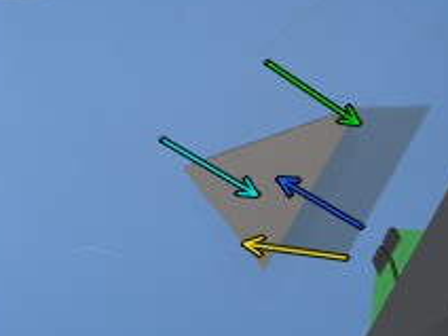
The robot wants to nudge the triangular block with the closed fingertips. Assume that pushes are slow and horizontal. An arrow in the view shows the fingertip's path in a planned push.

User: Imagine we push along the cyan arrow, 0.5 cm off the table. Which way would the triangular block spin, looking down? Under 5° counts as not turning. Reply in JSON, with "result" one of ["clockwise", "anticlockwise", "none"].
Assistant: {"result": "anticlockwise"}
